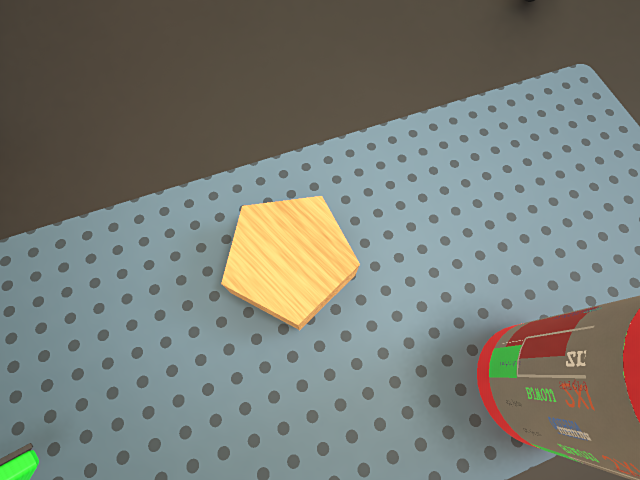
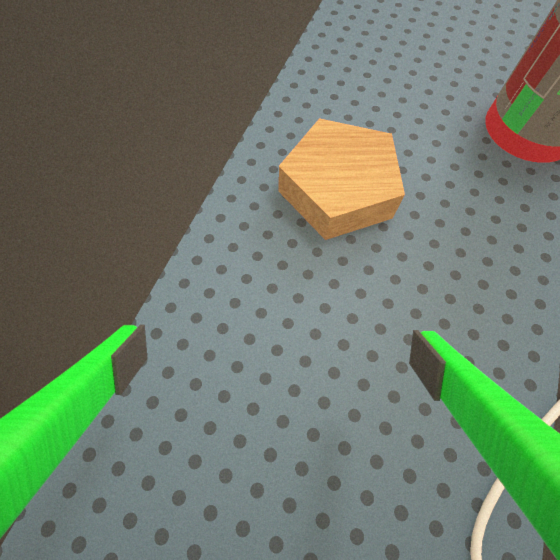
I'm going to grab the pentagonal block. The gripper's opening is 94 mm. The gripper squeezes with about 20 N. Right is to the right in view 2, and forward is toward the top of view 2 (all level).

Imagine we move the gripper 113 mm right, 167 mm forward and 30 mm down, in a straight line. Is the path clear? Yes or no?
No
